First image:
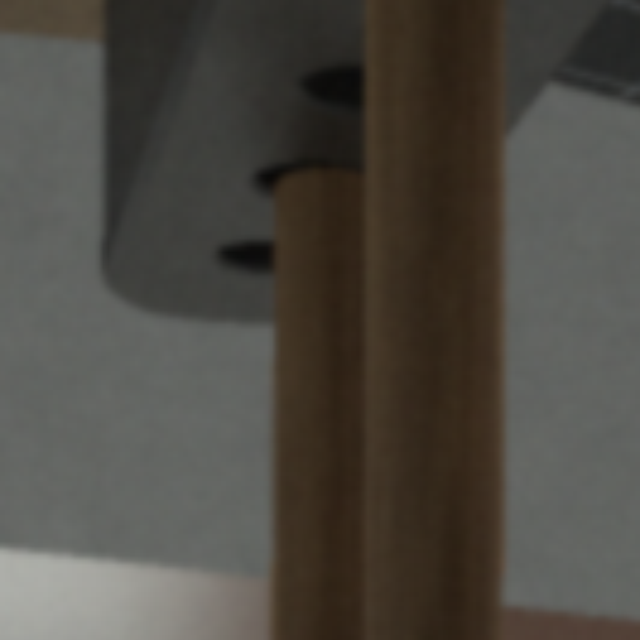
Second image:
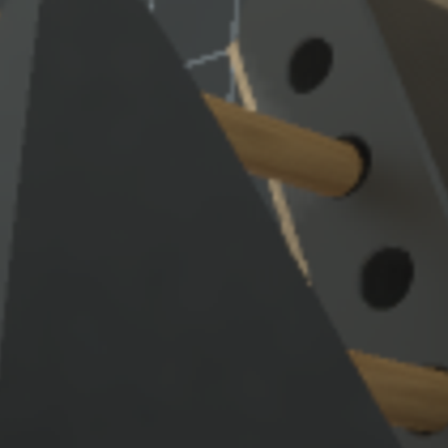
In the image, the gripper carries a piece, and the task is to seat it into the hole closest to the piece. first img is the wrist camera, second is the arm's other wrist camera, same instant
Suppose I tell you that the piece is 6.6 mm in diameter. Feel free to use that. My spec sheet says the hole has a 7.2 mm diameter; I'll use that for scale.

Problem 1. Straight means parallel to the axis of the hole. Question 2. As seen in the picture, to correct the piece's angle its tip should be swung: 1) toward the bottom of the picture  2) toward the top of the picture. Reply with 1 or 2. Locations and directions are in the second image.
1
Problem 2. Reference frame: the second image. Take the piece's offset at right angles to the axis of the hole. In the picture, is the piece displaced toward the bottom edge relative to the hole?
Yes
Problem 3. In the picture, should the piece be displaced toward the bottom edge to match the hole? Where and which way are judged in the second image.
No
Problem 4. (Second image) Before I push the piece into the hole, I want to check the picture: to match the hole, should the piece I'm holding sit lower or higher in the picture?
higher
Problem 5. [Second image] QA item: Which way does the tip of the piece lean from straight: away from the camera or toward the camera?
The tip leans 5° away from the camera.
